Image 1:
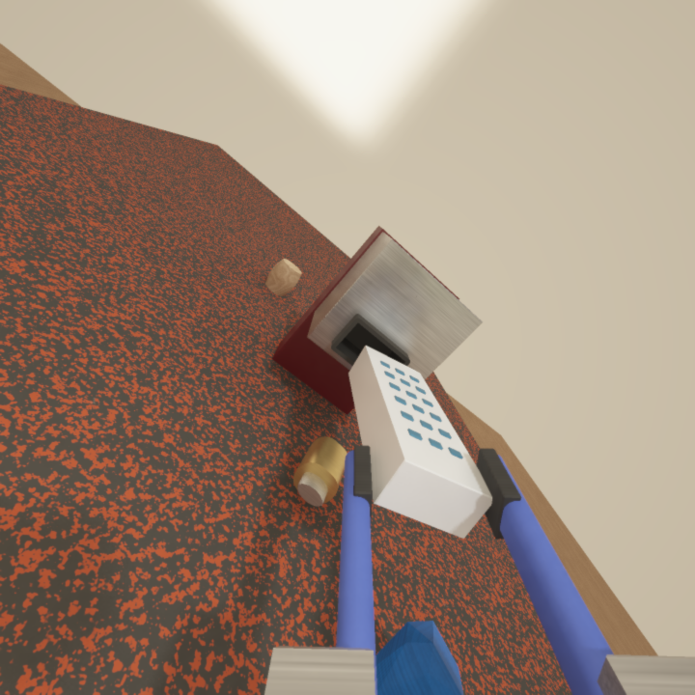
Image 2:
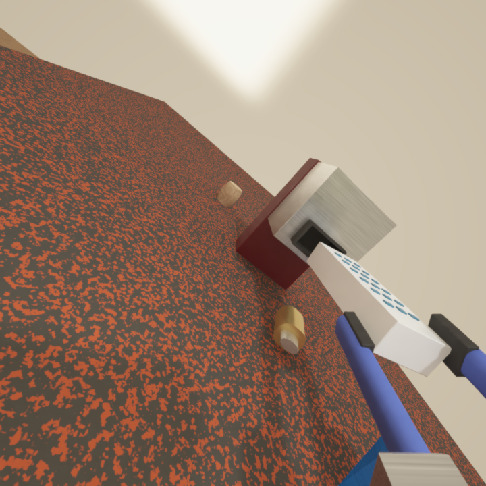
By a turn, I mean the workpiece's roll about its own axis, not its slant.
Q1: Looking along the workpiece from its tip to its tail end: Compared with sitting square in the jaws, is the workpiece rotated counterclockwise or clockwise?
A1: counterclockwise
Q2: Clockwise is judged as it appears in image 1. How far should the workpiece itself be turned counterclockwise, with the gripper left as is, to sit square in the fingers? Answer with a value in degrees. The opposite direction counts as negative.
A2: 28
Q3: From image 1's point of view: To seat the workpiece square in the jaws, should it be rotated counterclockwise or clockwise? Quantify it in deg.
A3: counterclockwise, 28°
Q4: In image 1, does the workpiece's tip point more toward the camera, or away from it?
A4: away
